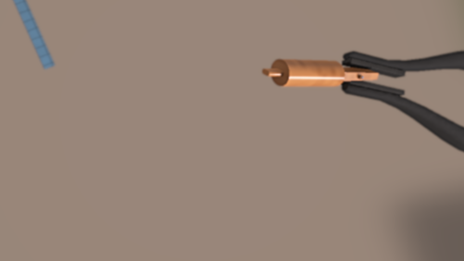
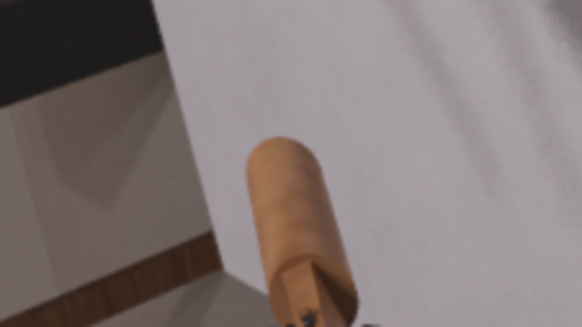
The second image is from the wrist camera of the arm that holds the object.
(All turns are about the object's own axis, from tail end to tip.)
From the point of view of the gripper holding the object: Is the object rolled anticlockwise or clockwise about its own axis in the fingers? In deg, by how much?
24.9° anticlockwise
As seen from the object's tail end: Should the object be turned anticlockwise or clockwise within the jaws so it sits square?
clockwise
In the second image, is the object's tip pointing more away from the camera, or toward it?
away
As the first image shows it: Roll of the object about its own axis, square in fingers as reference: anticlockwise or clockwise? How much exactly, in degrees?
24.9° clockwise
